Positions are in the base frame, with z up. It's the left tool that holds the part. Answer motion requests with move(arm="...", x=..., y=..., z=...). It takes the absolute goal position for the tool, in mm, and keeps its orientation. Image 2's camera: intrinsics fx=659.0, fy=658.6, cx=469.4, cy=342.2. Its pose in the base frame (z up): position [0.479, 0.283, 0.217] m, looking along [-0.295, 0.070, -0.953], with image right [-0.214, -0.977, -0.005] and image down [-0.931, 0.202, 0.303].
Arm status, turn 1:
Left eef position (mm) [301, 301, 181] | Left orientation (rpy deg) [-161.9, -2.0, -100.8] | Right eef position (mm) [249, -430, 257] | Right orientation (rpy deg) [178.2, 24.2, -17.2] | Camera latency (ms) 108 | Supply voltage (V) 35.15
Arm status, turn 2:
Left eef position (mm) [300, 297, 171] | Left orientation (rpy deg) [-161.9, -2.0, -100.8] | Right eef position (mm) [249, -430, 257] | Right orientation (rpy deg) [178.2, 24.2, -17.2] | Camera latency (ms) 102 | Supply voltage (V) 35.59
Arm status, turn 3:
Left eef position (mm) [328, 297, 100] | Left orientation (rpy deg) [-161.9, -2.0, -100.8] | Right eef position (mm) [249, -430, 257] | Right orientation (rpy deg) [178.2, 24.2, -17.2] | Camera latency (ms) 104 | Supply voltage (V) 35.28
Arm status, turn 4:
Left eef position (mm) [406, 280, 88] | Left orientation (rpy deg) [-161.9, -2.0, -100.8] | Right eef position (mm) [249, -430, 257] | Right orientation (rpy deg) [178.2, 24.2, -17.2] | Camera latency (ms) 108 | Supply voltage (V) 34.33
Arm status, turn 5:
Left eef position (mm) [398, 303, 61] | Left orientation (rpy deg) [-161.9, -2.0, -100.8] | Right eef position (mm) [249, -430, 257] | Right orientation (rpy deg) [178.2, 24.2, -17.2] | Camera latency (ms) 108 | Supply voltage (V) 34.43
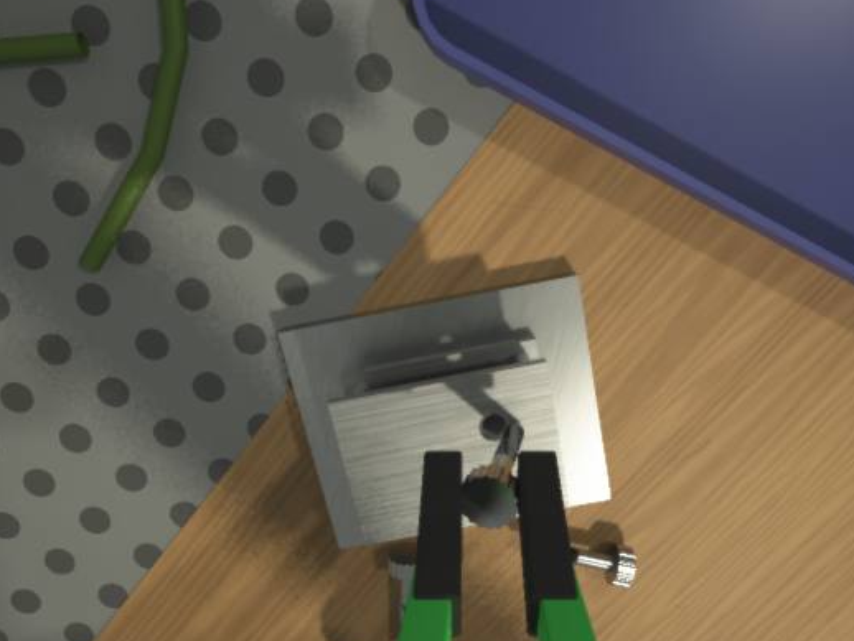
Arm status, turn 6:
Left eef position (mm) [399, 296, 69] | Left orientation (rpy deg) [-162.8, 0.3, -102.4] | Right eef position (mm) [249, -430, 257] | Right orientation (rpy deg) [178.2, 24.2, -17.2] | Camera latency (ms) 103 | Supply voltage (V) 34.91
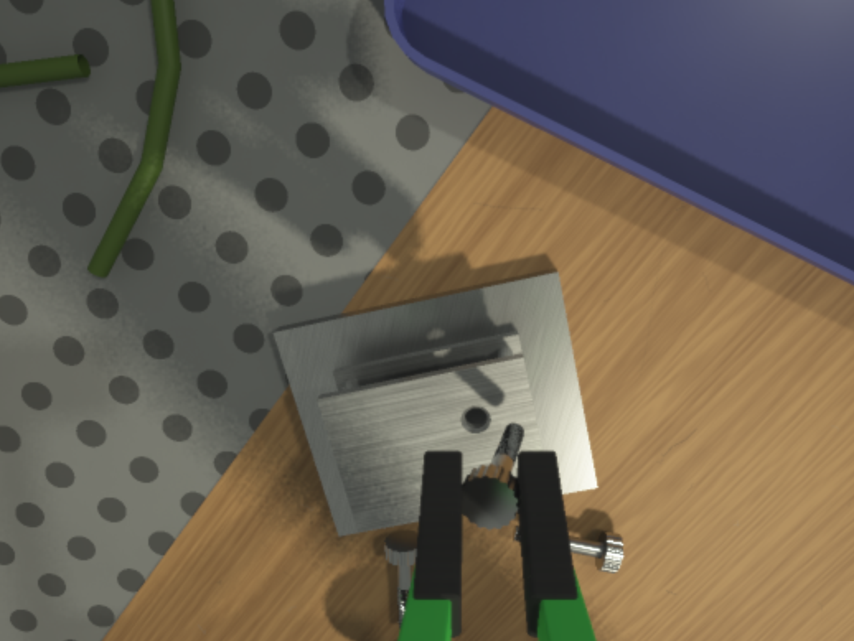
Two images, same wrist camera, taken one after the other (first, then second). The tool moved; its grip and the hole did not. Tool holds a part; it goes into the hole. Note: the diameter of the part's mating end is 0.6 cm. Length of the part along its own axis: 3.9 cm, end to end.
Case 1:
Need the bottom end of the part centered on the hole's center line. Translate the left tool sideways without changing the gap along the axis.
move(arm="left", x=401, y=307, z=69)

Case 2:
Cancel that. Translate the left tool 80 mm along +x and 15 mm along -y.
move(arm="left", x=479, y=281, z=69)

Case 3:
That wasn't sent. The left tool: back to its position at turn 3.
move(arm="left", x=328, y=297, z=100)
